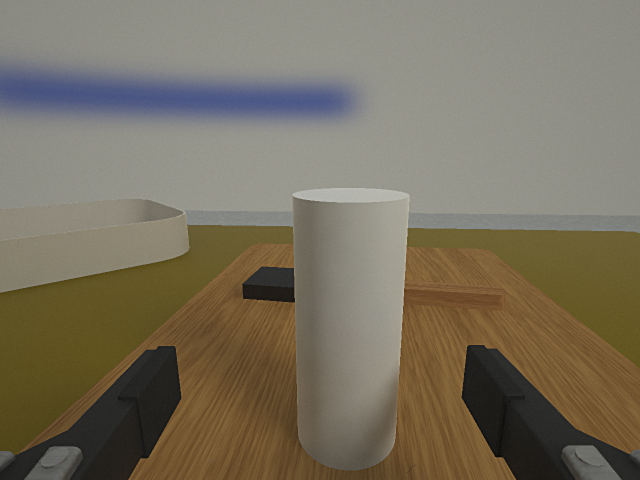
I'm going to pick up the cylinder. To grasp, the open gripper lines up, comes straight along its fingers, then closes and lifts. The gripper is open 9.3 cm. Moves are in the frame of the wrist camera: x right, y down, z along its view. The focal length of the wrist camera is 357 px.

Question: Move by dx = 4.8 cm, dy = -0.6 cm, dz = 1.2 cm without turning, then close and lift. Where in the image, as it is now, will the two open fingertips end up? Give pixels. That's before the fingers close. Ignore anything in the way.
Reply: (326, 342) and (585, 342)

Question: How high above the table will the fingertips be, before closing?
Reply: 4.4 cm

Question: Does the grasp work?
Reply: No

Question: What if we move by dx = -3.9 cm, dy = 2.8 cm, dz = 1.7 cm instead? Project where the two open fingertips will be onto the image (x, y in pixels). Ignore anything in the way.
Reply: (91, 430) and (340, 429)

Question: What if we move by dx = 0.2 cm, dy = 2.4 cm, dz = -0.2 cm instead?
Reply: (180, 449) and (471, 448)

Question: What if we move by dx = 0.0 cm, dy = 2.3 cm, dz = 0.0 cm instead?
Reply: (179, 441) and (463, 440)
